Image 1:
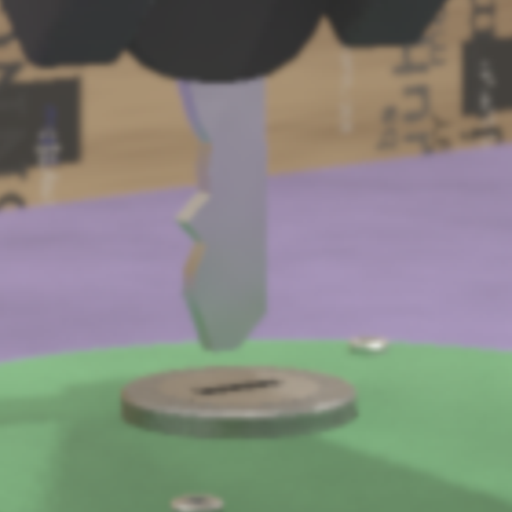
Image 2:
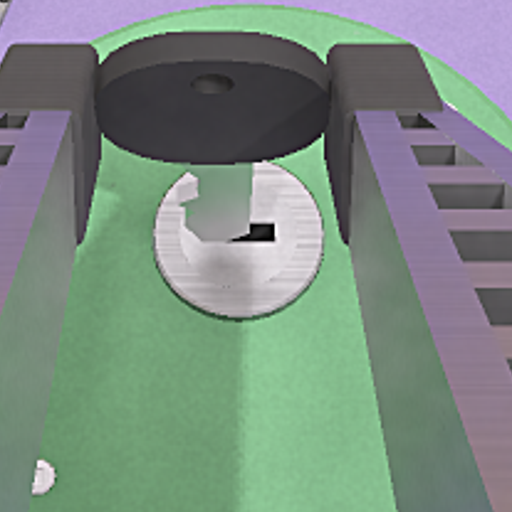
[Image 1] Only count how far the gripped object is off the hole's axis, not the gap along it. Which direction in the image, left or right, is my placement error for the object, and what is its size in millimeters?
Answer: Left, 1.6 mm
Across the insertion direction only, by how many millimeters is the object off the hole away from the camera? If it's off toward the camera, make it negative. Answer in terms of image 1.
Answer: -3.3 mm
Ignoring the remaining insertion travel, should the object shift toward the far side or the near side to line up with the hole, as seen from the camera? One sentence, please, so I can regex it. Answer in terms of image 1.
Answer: It should shift toward the far side.
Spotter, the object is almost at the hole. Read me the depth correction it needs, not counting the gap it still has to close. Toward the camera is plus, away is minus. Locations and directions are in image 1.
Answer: -3.3 mm
